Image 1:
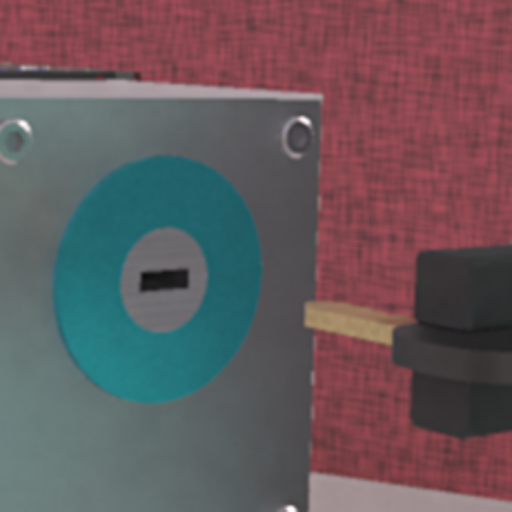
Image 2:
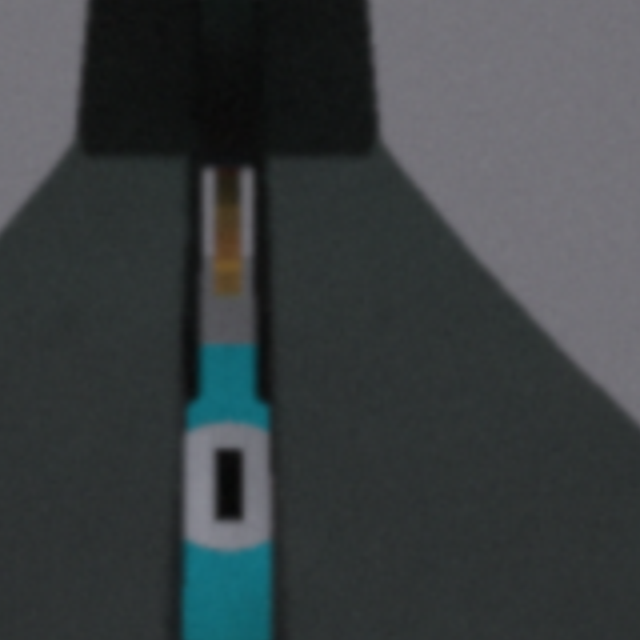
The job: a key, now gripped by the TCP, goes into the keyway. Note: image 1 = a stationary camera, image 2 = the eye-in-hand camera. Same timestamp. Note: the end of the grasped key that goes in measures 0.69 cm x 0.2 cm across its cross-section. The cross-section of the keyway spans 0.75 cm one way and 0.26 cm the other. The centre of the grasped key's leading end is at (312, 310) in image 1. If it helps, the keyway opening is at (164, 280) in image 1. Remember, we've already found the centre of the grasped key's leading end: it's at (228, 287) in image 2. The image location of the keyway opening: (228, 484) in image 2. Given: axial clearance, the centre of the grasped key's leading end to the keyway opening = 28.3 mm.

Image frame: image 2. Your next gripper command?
It's lined up and straight, so push it straight in.
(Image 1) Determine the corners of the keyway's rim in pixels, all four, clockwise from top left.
(139, 271), (189, 267), (188, 288), (139, 292)
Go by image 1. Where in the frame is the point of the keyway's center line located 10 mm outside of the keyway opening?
(212, 290)
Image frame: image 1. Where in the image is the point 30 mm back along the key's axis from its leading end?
(505, 351)
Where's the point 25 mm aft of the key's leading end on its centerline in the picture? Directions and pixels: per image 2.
(228, 47)
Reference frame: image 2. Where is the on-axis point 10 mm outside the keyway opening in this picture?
(228, 420)
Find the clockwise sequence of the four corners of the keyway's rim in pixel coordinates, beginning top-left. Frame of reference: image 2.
(213, 448), (242, 448), (243, 522), (213, 522)
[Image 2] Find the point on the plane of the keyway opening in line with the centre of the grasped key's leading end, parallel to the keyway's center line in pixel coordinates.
(228, 486)
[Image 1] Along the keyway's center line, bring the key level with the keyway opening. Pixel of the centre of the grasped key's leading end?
(166, 279)
